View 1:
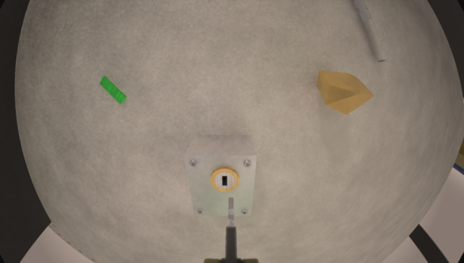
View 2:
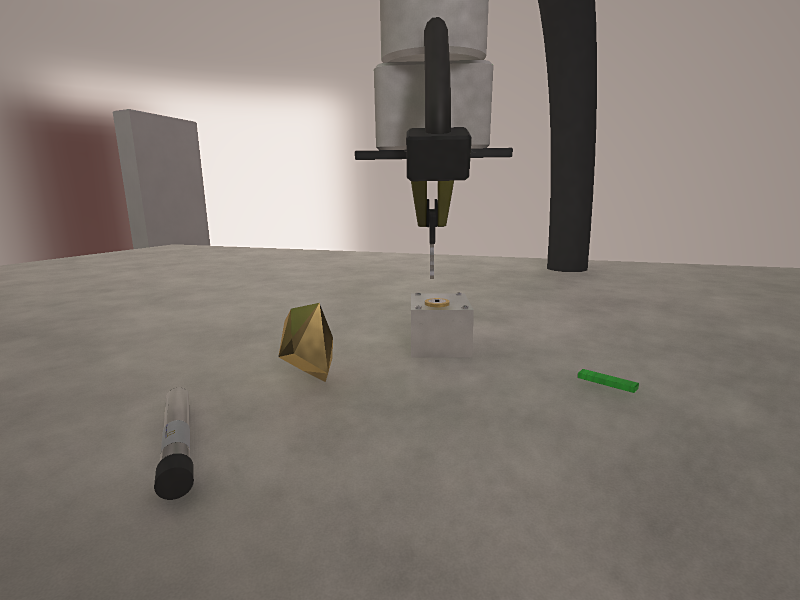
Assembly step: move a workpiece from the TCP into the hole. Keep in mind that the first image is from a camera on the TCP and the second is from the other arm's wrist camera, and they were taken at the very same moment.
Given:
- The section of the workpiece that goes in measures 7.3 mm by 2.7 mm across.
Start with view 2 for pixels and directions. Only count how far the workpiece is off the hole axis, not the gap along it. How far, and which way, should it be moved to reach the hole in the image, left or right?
4.1 mm right

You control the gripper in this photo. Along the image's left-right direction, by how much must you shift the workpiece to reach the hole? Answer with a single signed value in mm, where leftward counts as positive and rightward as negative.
-4.1 mm
